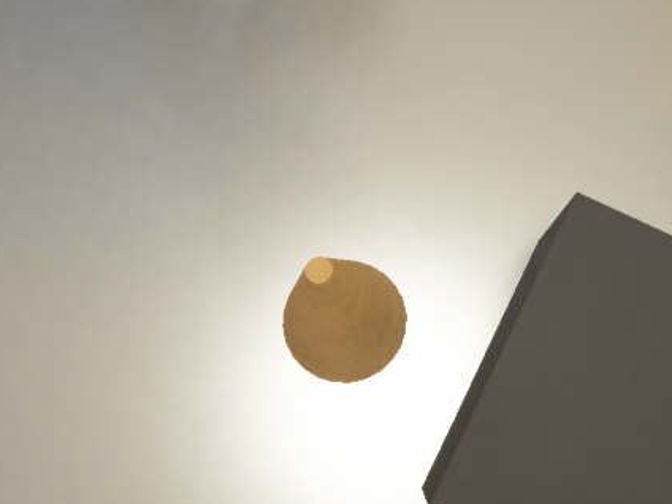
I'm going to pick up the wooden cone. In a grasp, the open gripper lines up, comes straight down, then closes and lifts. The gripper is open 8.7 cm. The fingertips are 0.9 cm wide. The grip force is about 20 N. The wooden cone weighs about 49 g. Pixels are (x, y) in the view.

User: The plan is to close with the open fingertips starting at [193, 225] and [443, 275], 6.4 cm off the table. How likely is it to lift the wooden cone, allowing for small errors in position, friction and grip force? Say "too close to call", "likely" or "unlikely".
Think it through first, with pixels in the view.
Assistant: Way in: clear.
The fingers overlap it by 1.1 cm from their tips.
They only catch its edge, so the first finger pushes it aside.
Answer: unlikely
